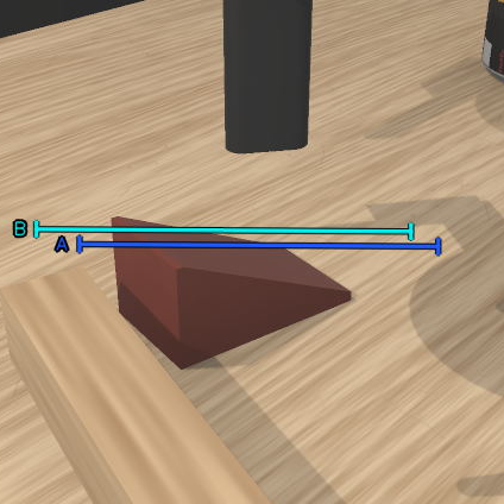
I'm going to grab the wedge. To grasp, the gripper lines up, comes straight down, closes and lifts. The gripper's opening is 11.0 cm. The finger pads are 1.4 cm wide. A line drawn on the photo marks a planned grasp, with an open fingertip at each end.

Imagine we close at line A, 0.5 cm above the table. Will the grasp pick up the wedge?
No
